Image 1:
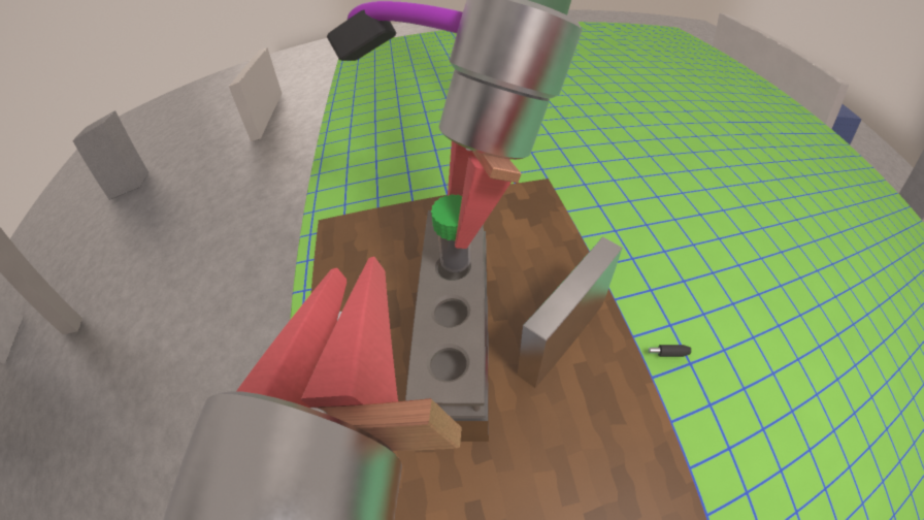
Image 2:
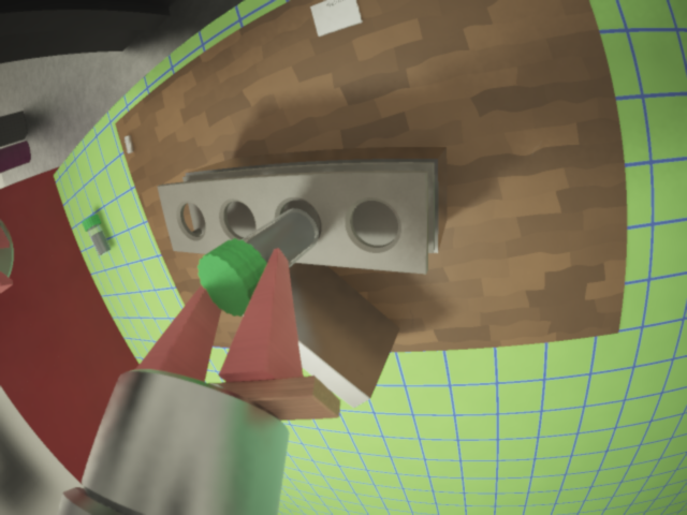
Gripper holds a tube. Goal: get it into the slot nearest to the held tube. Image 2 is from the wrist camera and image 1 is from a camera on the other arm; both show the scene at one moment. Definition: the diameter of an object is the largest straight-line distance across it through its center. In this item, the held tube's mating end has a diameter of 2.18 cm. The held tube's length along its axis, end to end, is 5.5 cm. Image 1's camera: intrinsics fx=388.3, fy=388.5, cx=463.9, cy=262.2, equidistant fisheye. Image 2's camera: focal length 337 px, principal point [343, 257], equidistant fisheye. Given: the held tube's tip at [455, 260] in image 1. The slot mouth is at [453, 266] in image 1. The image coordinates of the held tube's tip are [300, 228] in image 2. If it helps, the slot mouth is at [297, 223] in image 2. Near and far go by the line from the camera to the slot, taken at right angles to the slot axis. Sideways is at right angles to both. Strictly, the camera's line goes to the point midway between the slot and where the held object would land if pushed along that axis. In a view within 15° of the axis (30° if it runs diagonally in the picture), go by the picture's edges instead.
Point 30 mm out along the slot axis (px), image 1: [449, 237]
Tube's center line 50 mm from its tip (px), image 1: [453, 214]
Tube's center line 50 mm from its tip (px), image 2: [230, 280]
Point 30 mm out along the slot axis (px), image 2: [263, 246]
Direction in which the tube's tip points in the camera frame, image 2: [0.45, -0.46, 0.77]
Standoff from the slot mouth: 2.7 mm
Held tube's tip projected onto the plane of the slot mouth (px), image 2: [303, 226]
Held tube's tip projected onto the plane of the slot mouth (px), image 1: [455, 263]
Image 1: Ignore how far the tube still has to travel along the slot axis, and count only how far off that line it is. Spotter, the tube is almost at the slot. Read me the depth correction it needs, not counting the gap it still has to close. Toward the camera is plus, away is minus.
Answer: +2.7 mm
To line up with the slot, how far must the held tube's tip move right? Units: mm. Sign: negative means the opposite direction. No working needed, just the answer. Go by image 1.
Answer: -2.3
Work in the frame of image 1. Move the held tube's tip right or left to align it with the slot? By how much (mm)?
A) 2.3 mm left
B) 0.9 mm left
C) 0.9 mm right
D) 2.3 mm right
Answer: A
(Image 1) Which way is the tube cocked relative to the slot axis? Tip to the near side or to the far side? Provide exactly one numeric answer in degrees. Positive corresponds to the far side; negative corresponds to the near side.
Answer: 6
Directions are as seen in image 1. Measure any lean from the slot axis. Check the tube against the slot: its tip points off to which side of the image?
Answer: Left
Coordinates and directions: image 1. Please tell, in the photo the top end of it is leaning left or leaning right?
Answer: right
